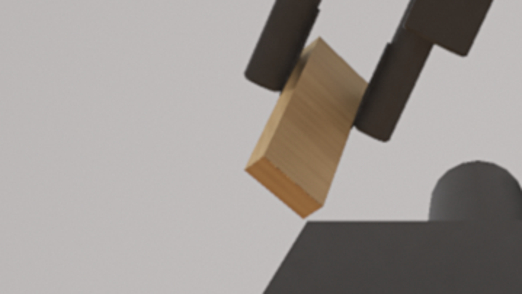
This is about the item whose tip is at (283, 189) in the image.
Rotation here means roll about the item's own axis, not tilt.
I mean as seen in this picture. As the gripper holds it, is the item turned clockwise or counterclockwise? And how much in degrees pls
23° clockwise

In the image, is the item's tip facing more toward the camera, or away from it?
toward

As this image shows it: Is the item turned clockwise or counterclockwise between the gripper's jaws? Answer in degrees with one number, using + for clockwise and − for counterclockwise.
23
